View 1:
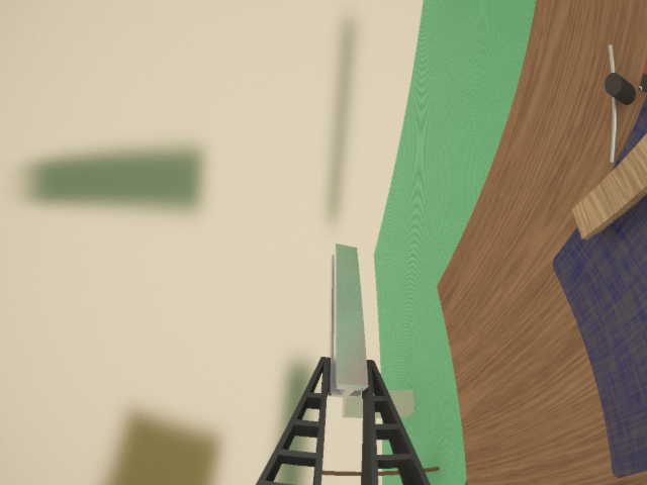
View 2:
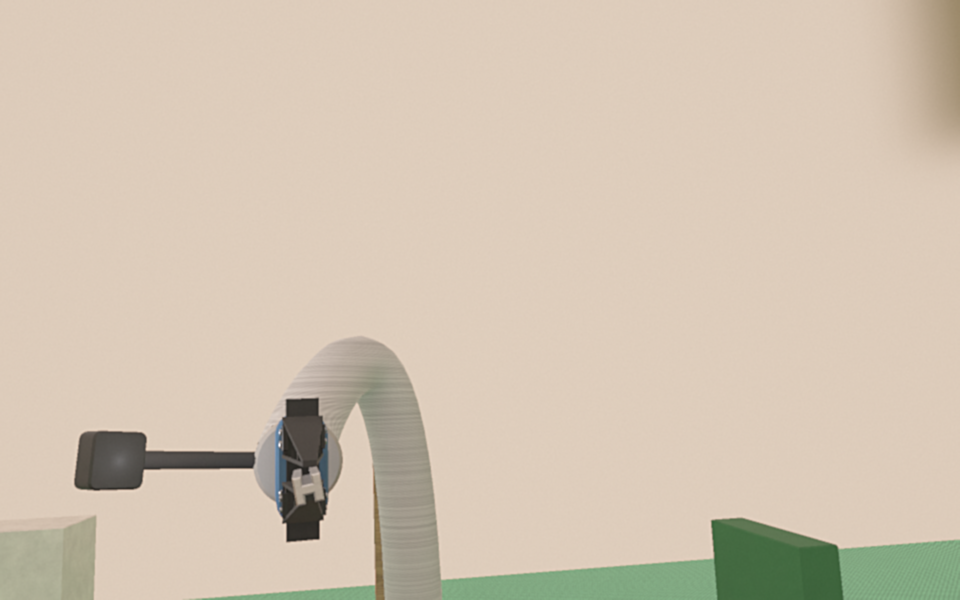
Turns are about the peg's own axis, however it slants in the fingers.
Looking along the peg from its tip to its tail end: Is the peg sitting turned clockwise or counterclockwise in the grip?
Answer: Counterclockwise
